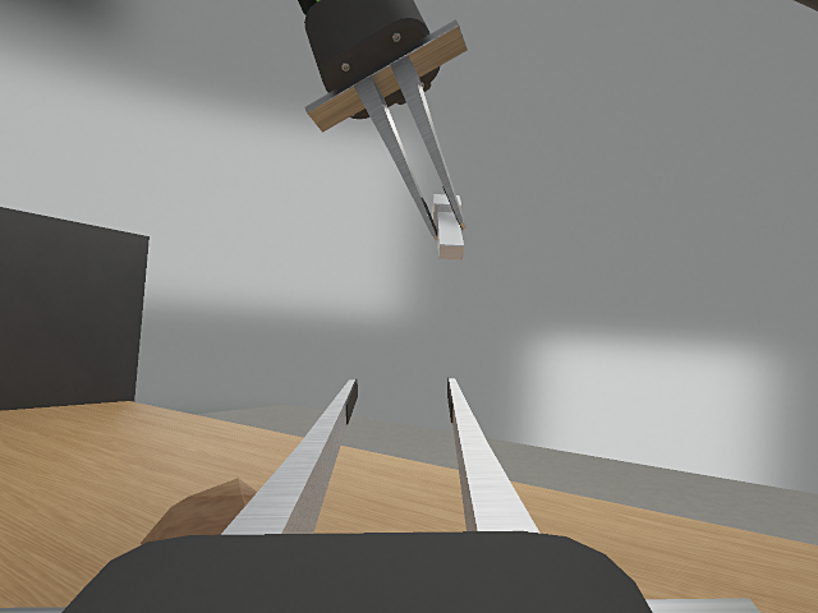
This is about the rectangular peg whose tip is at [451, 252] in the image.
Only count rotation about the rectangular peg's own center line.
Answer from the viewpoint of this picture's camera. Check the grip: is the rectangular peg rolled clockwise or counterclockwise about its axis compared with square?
Clockwise
